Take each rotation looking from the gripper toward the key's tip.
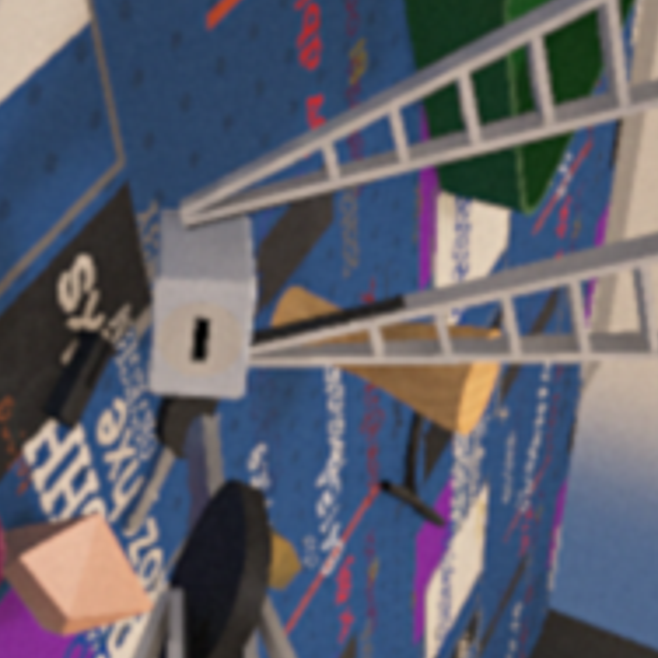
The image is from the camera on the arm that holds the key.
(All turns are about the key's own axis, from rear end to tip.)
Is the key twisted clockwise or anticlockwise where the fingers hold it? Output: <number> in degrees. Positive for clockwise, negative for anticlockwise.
25
